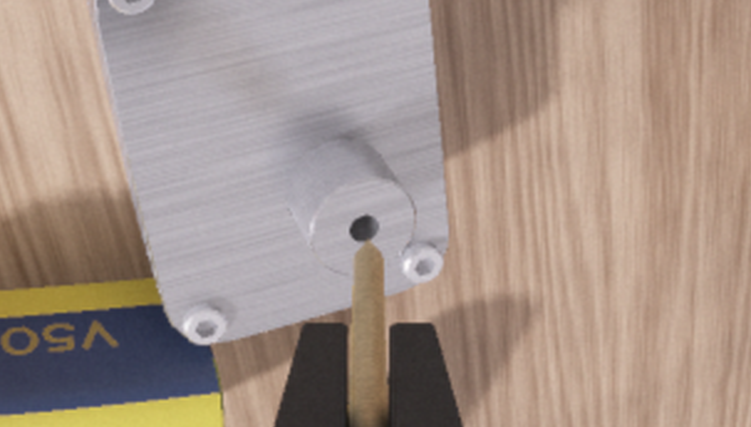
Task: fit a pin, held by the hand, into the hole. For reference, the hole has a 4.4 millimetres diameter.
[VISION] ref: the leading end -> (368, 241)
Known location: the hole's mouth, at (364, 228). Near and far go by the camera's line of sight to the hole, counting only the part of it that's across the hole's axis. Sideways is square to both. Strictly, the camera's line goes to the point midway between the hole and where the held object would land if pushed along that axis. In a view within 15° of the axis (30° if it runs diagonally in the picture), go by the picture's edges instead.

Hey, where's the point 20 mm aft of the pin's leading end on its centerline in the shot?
(368, 311)

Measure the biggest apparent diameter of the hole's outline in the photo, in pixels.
31

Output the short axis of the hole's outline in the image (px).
25

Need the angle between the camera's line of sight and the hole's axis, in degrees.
37

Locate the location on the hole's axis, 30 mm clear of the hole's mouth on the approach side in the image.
(444, 353)

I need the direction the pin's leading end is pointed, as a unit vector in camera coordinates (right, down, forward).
[0.00, -0.25, 0.97]

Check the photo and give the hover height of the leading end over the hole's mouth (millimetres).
8.7

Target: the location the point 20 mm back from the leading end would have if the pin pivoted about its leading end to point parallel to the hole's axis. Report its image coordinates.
(423, 327)

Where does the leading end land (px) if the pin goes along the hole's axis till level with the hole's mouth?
(348, 209)

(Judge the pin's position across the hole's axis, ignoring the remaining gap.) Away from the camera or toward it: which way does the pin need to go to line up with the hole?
away

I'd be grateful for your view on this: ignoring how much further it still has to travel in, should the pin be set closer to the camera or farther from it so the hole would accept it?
farther

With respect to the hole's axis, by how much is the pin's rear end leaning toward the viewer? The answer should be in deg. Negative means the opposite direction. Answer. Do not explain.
17

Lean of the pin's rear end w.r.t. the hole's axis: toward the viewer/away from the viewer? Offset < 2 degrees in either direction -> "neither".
toward

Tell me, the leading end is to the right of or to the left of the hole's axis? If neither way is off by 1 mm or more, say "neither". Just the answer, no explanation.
neither

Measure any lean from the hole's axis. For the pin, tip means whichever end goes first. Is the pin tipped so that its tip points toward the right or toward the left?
Its tip points toward the right.

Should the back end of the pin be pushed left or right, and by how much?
Right, 12°

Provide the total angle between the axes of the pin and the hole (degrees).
21
